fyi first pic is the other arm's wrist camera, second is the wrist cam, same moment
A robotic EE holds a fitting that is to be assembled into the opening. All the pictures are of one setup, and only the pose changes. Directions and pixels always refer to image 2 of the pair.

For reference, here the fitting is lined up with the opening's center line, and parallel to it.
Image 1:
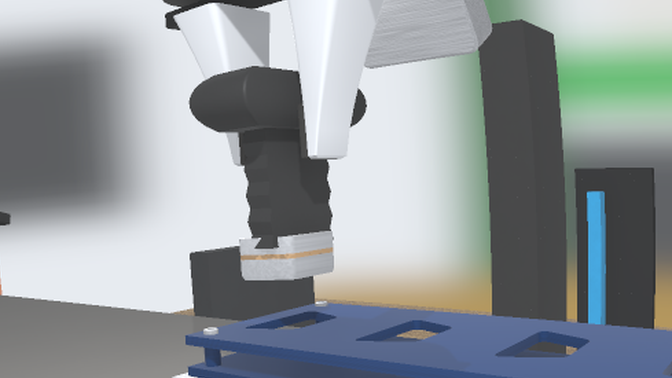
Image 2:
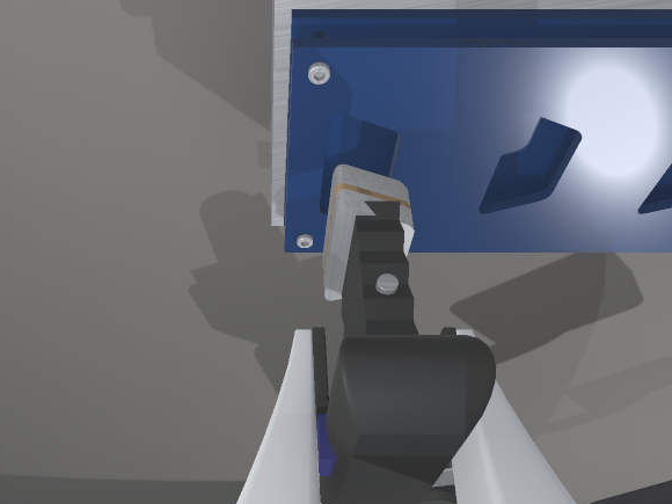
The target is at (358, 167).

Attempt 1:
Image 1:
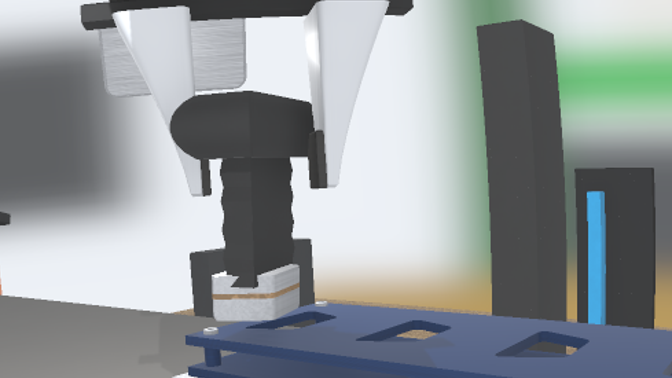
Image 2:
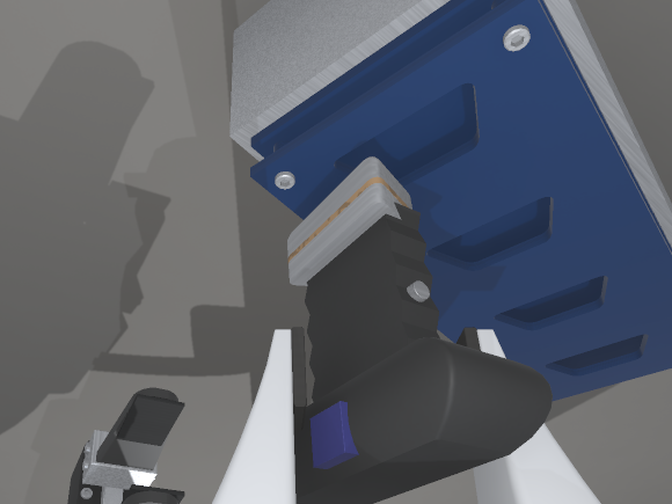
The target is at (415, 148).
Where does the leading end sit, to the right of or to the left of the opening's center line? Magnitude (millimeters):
15.0 mm left

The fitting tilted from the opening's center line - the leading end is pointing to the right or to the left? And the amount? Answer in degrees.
1 degree left

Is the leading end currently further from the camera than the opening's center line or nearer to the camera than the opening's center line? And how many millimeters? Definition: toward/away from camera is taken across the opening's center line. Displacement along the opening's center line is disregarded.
9.4 mm further
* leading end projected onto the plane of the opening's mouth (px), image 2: (351, 190)
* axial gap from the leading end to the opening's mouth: 5.9 mm

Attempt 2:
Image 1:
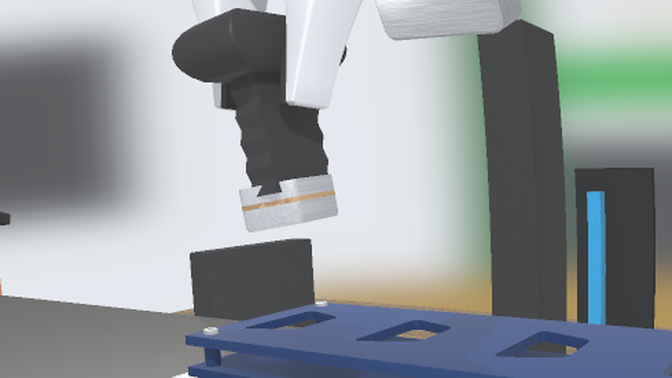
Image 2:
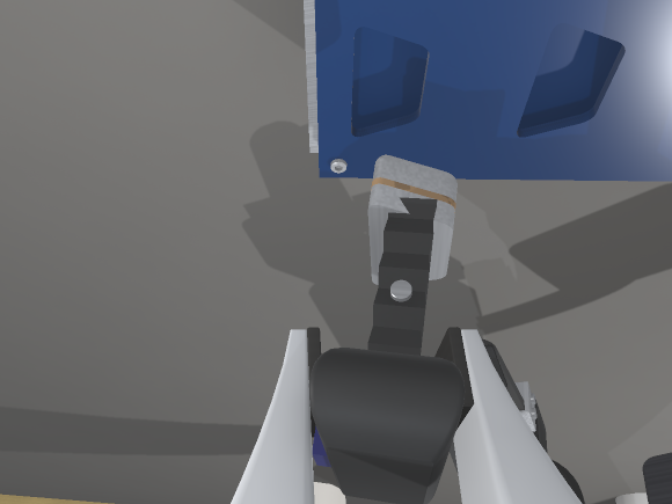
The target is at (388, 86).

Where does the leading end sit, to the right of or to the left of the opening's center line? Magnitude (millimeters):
6.0 mm right

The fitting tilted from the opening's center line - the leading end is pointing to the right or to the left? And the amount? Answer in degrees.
6 degrees right

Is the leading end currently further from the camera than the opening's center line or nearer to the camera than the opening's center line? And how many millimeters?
4.5 mm further
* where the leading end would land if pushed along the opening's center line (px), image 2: (413, 99)
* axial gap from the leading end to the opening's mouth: 31.0 mm
